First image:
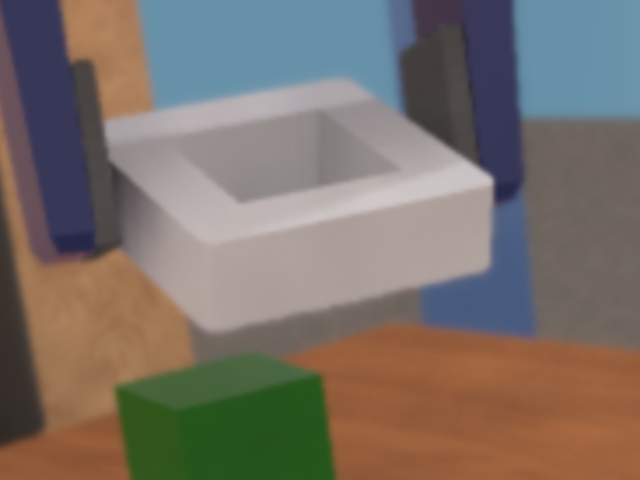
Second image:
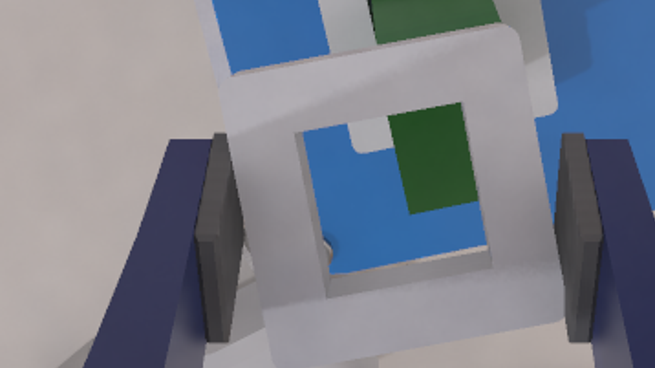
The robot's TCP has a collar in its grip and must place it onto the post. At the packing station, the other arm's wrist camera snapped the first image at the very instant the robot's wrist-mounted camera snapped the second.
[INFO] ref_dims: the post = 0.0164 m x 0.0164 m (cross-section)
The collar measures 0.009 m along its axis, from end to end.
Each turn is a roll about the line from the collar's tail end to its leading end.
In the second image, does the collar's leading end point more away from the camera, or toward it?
Away

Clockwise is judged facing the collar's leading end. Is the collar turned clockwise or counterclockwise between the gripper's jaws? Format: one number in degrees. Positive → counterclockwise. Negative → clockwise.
-11

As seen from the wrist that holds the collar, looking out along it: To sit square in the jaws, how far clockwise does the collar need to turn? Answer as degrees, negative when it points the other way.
11

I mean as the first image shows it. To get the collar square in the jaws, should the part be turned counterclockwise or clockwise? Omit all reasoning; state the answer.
Clockwise
